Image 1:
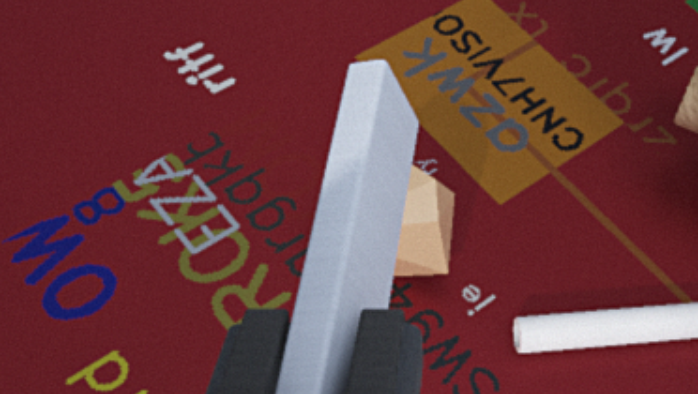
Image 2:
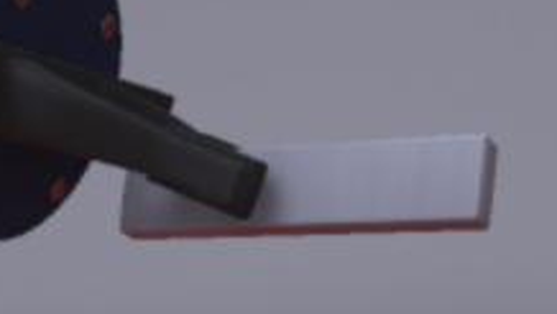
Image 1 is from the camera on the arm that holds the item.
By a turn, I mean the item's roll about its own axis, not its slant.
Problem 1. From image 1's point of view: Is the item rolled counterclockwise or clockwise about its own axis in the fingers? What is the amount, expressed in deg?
counterclockwise, 16°
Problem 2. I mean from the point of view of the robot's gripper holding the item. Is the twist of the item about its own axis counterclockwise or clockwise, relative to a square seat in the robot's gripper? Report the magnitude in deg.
counterclockwise, 16°
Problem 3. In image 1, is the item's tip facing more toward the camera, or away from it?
away
